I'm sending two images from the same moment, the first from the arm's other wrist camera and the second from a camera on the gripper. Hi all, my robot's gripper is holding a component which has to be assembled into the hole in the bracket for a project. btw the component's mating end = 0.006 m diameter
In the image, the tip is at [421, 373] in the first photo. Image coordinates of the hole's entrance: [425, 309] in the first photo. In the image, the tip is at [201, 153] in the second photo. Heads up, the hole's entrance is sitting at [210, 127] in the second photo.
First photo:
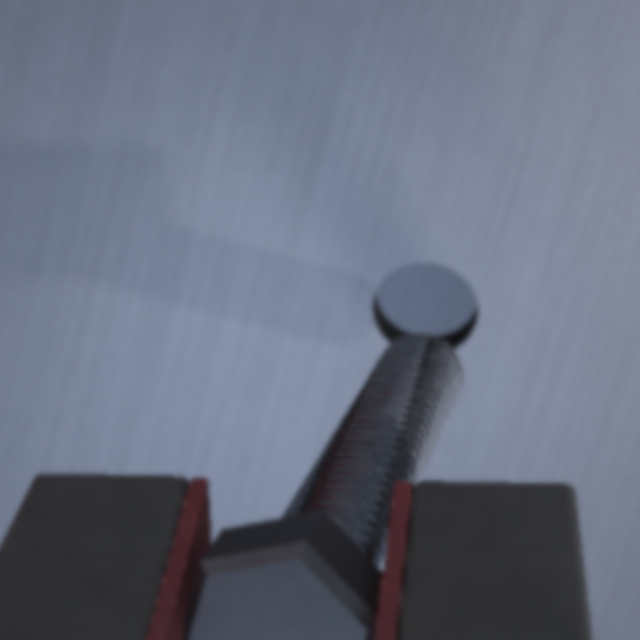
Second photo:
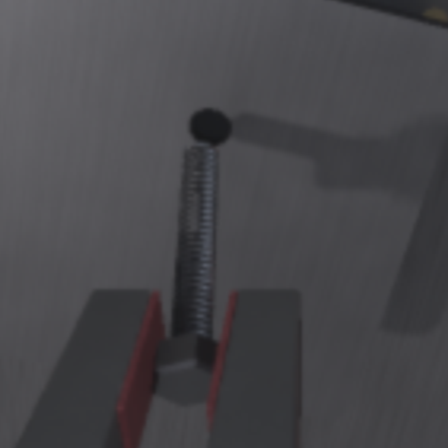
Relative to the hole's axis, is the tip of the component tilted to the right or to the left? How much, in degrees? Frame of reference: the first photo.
7.1° right
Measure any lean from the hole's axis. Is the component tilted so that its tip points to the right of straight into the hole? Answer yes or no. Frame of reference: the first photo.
yes
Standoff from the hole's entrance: 8.8 mm
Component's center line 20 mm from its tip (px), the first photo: [367, 474]
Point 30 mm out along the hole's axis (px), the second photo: [179, 228]
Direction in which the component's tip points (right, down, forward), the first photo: [0.17, -0.14, 0.97]
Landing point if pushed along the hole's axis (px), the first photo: [428, 310]
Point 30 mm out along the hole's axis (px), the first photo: [395, 555]
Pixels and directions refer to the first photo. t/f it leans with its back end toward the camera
true
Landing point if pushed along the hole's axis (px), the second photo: [209, 127]
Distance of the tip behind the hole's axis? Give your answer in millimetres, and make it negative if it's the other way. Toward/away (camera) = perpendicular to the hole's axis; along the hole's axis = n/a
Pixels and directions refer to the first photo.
0.0
